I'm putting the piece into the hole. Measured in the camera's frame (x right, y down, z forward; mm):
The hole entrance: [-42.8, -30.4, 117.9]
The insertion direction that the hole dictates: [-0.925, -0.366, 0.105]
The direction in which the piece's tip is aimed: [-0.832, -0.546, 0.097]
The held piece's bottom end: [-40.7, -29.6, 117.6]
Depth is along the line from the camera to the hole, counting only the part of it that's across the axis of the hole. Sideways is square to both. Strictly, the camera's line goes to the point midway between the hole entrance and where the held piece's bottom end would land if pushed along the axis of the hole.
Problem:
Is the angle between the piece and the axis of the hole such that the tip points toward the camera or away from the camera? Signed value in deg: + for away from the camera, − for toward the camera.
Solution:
1
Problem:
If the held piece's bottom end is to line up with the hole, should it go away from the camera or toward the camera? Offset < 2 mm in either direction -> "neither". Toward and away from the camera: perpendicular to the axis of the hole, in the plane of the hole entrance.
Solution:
neither
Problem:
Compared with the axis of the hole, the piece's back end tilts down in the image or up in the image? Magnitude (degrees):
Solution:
down, 12°
